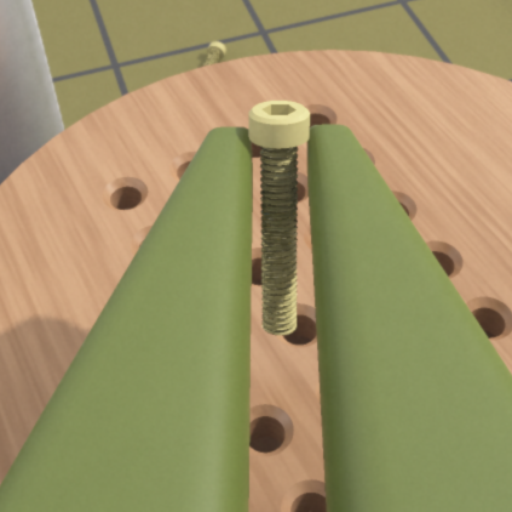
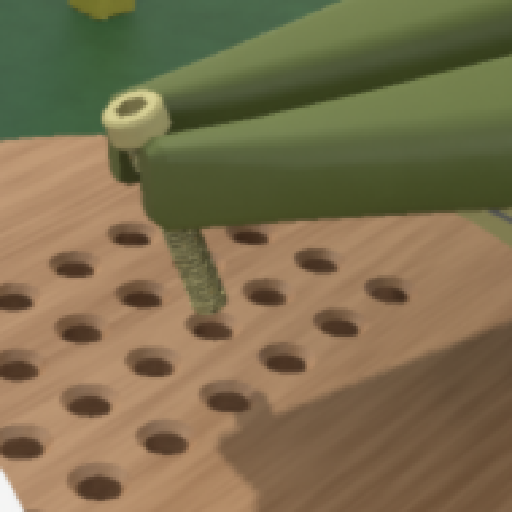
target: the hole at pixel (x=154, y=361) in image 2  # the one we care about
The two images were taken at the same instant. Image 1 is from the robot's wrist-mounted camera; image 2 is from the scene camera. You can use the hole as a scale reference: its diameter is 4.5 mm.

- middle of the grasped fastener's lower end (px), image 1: [279, 326]
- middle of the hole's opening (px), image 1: [299, 325]
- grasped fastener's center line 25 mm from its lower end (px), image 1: [279, 117]
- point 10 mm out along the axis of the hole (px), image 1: [299, 273]
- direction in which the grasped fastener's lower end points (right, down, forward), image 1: [0.01, 0.92, 0.39]
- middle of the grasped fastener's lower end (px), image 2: [211, 304]
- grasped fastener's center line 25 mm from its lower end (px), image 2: [133, 113]
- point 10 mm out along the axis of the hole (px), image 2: [157, 280]
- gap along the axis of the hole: 7 mm
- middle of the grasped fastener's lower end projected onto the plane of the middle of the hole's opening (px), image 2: [207, 363]
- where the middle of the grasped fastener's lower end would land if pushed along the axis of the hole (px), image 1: [280, 363]
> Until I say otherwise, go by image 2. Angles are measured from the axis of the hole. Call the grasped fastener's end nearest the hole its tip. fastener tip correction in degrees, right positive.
-20
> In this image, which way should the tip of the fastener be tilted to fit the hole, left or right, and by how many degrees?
Left, 20 degrees
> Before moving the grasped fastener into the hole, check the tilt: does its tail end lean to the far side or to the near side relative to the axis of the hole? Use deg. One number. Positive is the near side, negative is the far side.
8
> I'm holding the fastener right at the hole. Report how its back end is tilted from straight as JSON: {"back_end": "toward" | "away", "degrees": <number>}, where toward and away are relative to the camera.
{"back_end": "toward", "degrees": 8}
